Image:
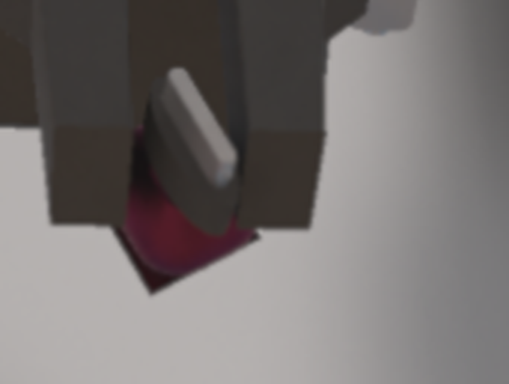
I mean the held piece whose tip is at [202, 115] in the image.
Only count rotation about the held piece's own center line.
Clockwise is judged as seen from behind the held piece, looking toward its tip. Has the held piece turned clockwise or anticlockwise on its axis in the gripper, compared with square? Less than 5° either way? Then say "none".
Clockwise

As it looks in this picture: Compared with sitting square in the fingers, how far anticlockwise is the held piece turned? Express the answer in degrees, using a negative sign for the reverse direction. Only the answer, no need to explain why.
29

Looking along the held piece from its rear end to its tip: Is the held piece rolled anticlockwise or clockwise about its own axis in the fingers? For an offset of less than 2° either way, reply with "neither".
Clockwise
